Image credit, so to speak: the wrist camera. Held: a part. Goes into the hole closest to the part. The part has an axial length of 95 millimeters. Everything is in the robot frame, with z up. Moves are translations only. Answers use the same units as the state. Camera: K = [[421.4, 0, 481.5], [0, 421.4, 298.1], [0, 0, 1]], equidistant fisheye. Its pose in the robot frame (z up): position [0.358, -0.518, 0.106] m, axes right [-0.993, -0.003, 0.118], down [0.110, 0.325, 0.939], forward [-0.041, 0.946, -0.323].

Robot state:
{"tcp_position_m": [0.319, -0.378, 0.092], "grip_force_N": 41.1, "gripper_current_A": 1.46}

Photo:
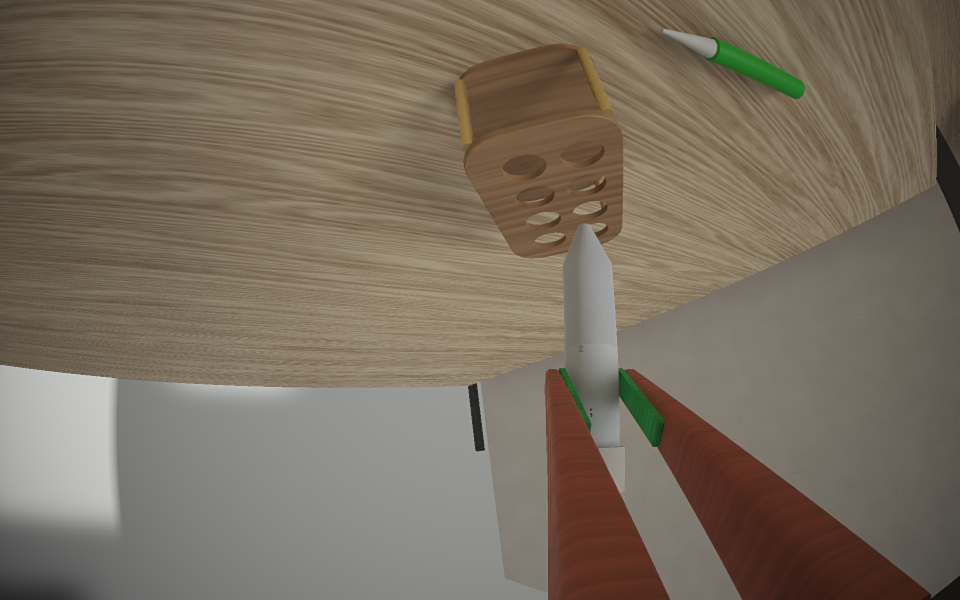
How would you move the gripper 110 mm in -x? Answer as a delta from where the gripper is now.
[-0.110, 0.000, 0.000]
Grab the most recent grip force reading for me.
41.1 N
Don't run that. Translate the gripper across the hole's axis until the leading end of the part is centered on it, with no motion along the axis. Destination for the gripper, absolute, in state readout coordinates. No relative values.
[0.312, -0.379, 0.092]
